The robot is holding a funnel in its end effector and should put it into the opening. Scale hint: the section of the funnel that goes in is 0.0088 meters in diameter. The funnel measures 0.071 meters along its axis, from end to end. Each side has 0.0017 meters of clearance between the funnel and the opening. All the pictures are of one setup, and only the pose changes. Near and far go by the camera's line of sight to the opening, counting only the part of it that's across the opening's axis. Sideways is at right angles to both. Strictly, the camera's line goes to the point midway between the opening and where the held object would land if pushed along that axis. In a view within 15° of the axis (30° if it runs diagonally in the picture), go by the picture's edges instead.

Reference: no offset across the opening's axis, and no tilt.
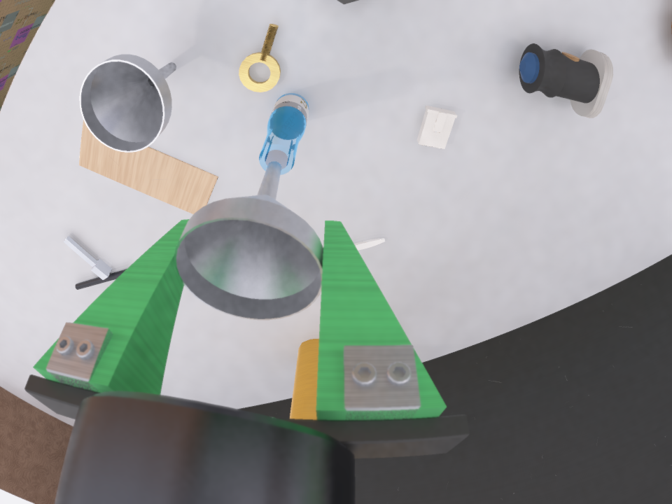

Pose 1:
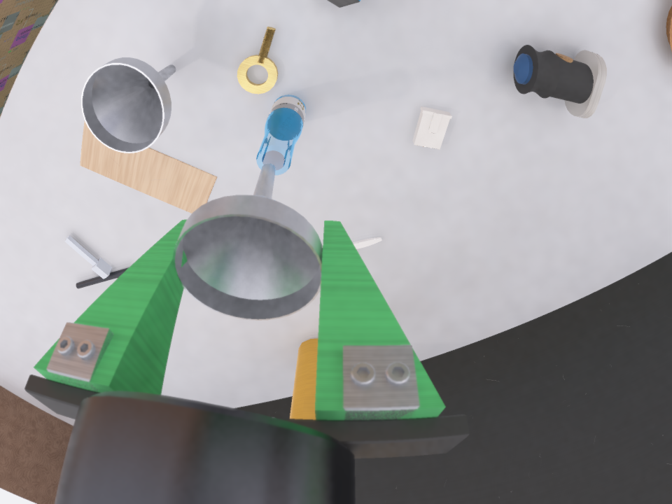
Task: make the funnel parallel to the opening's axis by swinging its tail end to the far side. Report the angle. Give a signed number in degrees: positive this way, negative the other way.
2
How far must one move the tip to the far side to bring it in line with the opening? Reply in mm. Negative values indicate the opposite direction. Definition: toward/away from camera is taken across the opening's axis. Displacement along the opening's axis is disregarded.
0.9
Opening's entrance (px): x=273, y=160
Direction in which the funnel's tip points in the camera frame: [-0.04, -0.69, 0.73]
